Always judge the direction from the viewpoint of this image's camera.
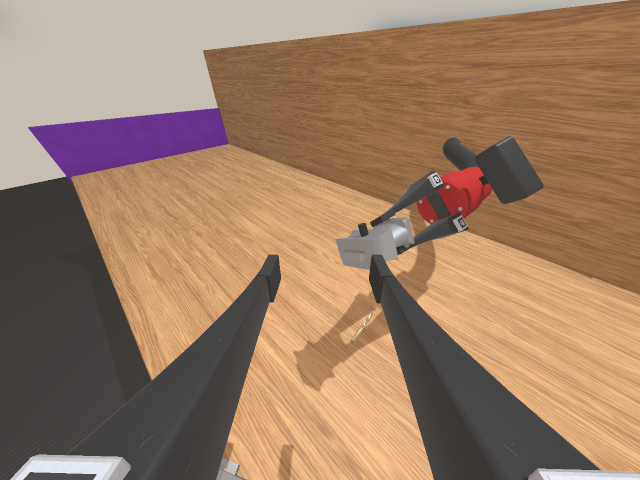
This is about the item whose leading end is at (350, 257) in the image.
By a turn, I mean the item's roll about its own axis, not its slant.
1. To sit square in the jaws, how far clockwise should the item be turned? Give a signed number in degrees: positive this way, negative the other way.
-19
